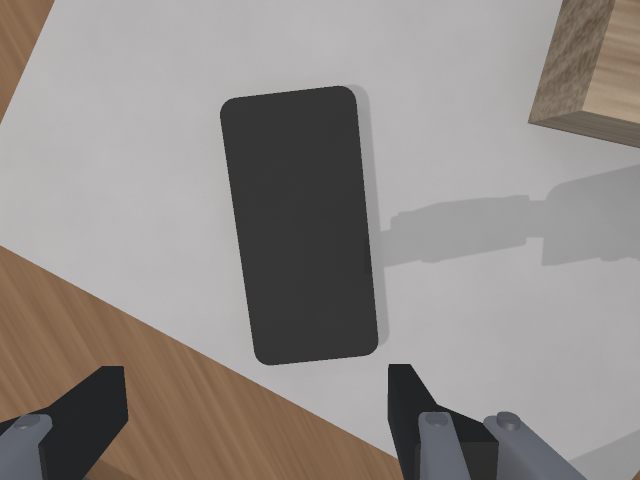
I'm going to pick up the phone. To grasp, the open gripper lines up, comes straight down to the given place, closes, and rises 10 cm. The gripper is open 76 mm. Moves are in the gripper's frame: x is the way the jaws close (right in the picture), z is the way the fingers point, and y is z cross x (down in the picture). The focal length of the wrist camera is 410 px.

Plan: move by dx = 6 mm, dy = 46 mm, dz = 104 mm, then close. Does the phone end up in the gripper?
No.

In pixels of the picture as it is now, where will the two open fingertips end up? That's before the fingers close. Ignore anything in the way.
(231, 370) and (367, 370)
